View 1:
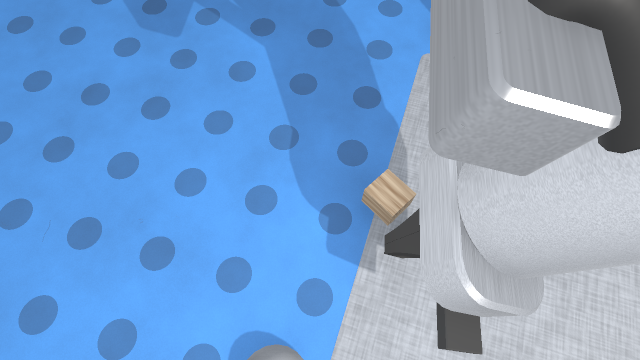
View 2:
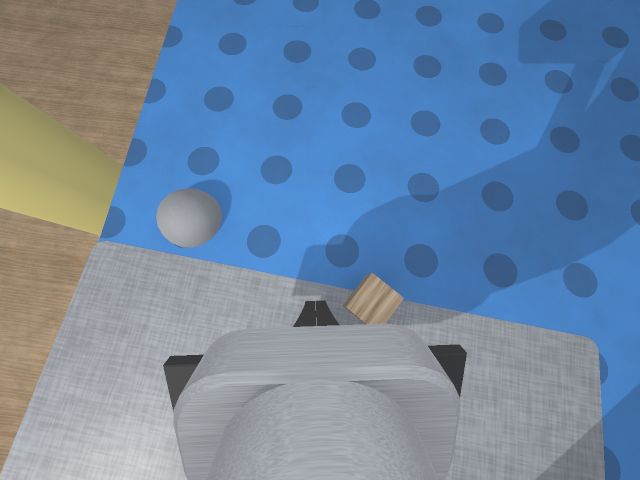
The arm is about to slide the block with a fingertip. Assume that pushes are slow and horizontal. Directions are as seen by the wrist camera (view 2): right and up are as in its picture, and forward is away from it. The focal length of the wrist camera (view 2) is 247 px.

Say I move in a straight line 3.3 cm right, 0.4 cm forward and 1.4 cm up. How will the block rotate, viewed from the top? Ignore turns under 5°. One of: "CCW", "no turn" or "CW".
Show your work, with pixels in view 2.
The push goes from (315, 310) to (370, 286).
In view 2, it goes mostly right.
The center of mass is at (371, 302).
The push's line passes above the center of mass.
Pushing right, above the center of mass, turns it clockwise.
Answer: CW
